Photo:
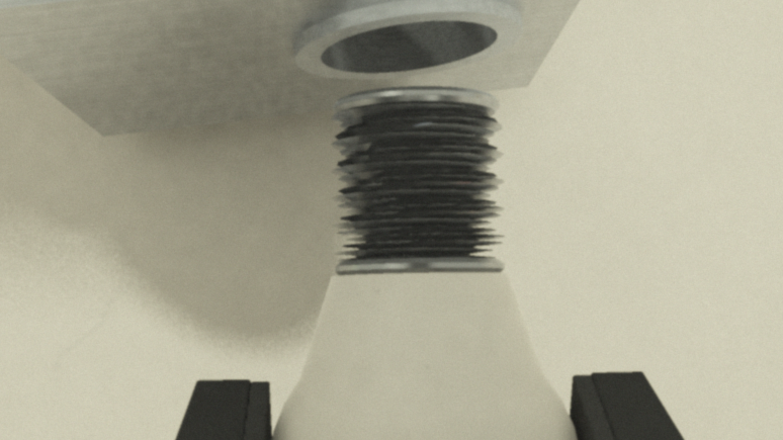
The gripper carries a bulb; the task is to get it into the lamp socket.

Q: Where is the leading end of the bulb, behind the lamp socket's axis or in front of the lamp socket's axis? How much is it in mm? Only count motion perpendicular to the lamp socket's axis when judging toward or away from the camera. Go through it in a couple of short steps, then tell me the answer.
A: Leading end at (415, 101), lamp socket at (409, 48)
Gap along the axis ≈ 5.4 mm
Pushed straight in, it lands at (409, 48)
Its miss has a component of 0.6 px toward the viewer
Scale that way ≈ 2.67 px/mm
Offset = 0.6 / 2.67 = 0.2 mm
=> 0.2 mm in front
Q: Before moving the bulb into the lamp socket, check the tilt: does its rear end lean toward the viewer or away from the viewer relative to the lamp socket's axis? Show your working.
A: If it were straight, the bulb would be seen about 78° from end-on
It's seen about 80° from end-on
Its rear end leans 80 - 78 = 2° away from the viewer, so its leading end points toward the viewer
=> Away
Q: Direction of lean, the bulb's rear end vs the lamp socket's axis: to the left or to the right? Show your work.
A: Leading end at (415, 101)
30 mm back along its center line: (422, 413)
If it were straight, that would be at (456, 411)
The difference has a component of 34.0 px to the left
At about 10.61 px/mm, that's 34.0 / 10.61 = 3.2 mm
Its rear end leans asin(3.2 / 30) = 6° that way, so its leading end points to the right
=> Left
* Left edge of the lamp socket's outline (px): (321, 60)
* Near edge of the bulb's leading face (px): (413, 86)
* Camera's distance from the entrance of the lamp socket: 10.9 cm
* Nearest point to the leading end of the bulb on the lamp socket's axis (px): (415, 101)
